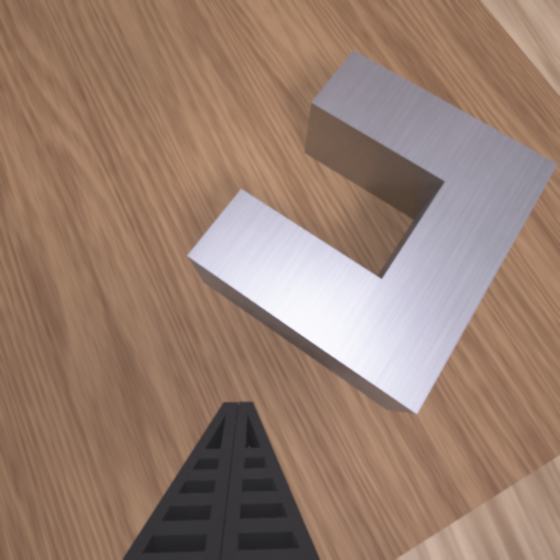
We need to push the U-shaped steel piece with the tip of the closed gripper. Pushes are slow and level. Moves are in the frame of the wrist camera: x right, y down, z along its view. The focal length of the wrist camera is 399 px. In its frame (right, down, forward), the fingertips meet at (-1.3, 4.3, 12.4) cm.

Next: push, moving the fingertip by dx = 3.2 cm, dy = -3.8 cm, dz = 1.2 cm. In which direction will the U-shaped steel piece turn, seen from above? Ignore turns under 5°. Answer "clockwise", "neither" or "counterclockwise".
neither

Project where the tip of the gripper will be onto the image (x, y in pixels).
(336, 292)
